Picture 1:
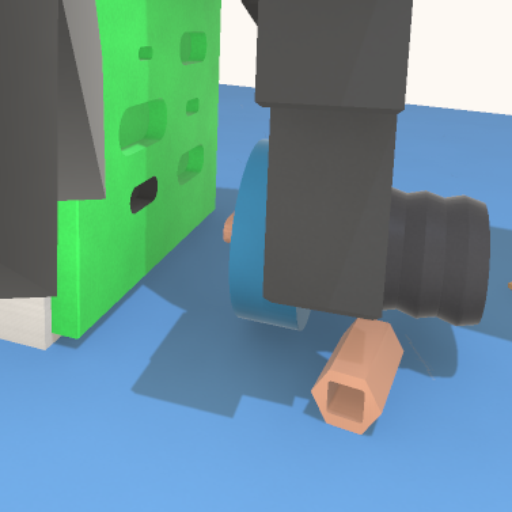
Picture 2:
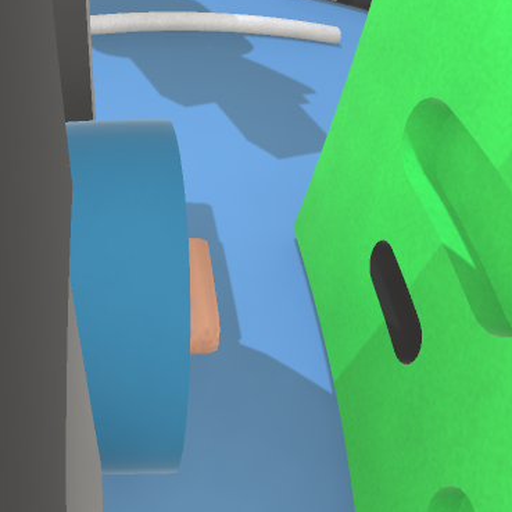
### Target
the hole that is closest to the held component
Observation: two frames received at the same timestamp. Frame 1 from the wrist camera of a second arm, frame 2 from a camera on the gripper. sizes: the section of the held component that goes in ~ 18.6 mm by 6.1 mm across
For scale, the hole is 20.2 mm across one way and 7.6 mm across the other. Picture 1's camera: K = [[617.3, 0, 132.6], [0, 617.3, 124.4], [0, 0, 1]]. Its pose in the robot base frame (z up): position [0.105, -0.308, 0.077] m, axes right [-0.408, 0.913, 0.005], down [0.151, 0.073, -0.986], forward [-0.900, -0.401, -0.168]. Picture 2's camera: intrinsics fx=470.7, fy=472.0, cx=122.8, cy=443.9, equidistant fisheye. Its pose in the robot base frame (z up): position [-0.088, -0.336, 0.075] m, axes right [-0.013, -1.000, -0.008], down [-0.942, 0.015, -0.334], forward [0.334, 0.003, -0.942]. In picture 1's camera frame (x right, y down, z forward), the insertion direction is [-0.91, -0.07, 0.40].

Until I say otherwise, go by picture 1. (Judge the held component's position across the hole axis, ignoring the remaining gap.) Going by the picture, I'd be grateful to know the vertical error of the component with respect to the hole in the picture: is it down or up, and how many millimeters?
Down, 4.6 mm
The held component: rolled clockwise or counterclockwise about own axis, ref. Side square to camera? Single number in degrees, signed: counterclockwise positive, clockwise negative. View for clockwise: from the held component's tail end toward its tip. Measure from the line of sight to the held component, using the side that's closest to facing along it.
19
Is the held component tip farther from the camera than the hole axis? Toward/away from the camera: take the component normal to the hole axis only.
No
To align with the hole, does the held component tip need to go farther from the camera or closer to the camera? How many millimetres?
0.8 mm farther
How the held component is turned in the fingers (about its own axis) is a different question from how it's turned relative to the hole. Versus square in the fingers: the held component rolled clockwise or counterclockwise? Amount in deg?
0 degrees
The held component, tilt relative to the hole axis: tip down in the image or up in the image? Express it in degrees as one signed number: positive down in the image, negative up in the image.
-1
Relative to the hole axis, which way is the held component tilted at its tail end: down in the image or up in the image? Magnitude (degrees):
1 degree down
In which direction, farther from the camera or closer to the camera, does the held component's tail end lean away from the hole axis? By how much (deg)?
0 degrees
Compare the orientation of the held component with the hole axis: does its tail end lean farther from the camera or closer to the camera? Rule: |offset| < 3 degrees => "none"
none
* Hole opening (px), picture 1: (144, 194)
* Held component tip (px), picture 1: (232, 223)
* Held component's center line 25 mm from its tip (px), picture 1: (330, 238)
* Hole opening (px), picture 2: (394, 299)
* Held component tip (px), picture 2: (210, 292)
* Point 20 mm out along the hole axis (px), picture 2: (263, 288)
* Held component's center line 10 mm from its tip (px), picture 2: (137, 292)
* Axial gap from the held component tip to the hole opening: 26.2 mm
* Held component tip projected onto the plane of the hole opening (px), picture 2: (378, 303)
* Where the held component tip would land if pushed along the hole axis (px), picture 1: (141, 210)
